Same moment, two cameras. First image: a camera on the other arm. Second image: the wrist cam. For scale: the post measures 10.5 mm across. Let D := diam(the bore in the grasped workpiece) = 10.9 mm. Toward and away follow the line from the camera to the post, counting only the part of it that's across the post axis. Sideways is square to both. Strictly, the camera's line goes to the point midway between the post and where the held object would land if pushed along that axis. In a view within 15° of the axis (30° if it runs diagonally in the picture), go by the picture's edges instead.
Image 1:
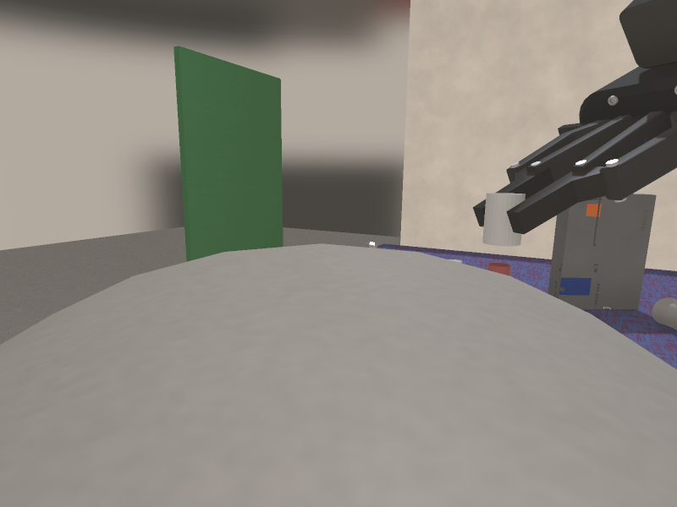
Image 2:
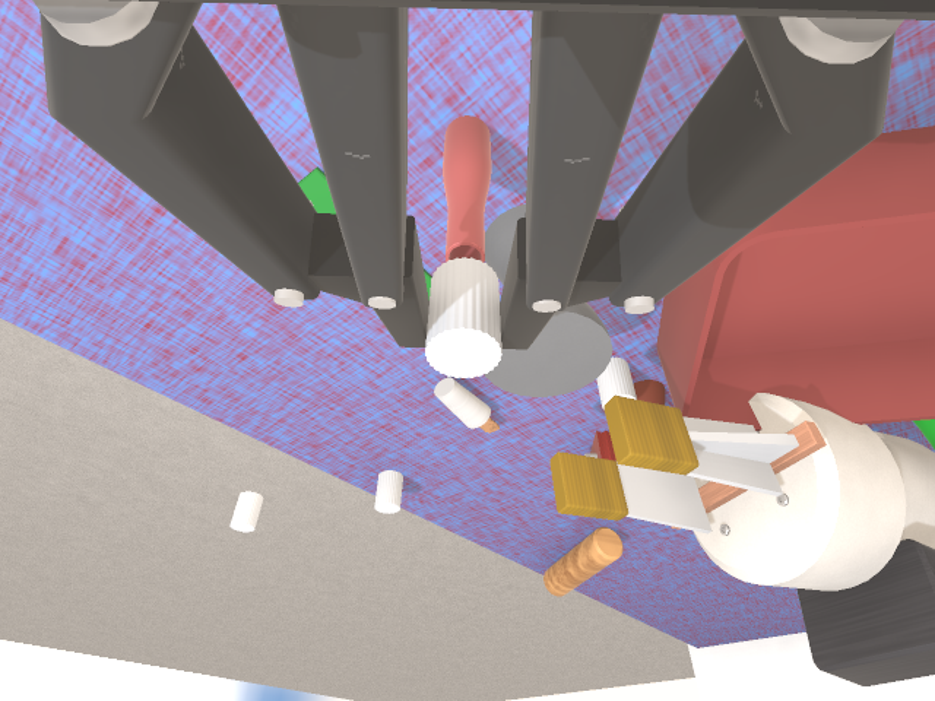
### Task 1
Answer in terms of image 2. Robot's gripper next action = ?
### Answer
It's lined up and straight, so guide it straight on.
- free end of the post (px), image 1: (499, 264)
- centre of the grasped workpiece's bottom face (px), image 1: (501, 243)
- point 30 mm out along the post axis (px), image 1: (505, 201)
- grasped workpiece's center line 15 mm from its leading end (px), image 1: (504, 211)
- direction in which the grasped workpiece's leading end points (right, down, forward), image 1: [-0.01, 0.98, 0.20]
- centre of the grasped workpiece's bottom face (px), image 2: (464, 284)
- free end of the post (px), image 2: (465, 258)
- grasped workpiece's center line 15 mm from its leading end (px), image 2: (464, 327)
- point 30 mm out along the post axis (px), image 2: (463, 343)
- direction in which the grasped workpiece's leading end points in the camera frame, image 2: [0.01, -0.75, 0.66]
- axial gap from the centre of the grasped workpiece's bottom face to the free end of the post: 10 mm
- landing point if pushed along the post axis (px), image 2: (465, 258)
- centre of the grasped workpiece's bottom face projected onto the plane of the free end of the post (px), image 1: (499, 264)

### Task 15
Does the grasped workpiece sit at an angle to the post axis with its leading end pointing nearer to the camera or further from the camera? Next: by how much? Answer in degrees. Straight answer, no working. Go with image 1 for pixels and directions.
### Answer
0.0°
